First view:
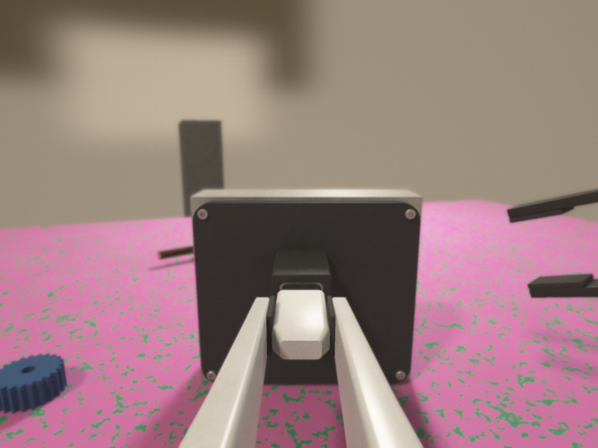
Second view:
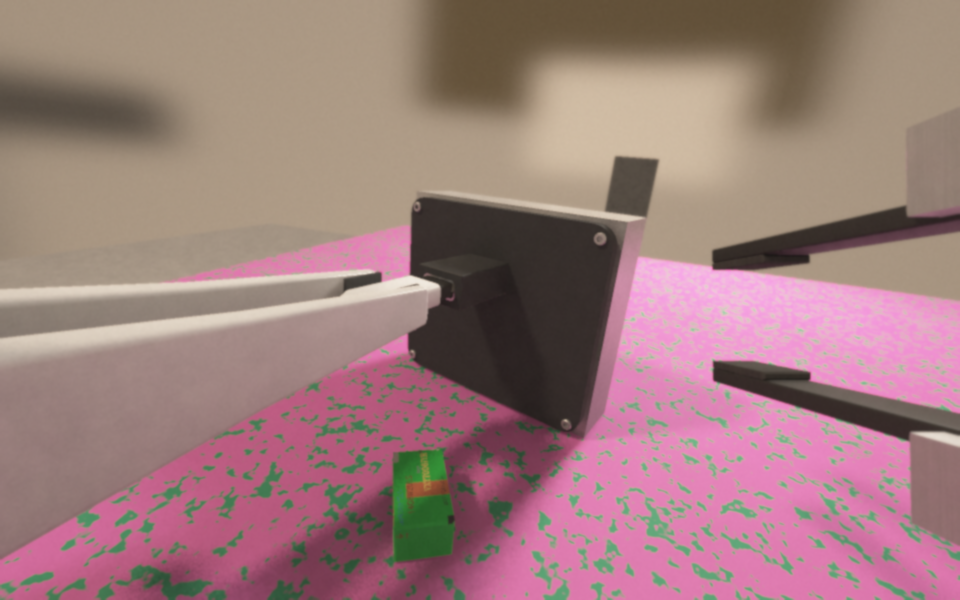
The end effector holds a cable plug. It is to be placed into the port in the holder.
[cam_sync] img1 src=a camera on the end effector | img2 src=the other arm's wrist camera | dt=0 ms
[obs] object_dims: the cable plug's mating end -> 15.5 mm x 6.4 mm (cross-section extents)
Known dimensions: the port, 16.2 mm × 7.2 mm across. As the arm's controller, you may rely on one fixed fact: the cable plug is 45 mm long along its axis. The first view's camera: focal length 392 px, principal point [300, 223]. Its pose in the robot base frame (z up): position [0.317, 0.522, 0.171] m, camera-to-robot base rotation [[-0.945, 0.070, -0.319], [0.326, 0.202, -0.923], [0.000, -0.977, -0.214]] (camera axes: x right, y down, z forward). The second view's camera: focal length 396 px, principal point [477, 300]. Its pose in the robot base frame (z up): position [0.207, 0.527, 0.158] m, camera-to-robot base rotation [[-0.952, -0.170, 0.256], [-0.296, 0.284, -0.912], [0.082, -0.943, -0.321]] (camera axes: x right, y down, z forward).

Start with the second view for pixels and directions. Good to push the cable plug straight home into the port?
Yes. It's lined up and straight, so guide it straight in.
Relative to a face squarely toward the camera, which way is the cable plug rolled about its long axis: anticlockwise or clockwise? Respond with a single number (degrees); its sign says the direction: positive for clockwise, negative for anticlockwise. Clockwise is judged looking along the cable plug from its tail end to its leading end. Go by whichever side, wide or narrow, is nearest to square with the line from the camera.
25
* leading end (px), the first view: [300, 292]
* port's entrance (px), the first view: [301, 292]
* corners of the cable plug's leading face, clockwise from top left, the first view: [282, 284], [319, 284], [319, 299], [282, 299]
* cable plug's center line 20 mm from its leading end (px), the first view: [300, 313]
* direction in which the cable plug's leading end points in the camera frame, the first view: [0.00, -0.21, 0.98]
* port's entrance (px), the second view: [438, 286]
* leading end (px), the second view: [438, 286]
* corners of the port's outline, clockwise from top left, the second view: [425, 274], [453, 283], [452, 299], [424, 290]
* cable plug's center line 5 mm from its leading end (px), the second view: [430, 288]
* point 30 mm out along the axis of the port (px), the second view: [383, 302]
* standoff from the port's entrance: 0.2 mm
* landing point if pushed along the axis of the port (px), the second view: [438, 286]
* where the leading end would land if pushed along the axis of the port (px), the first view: [300, 292]
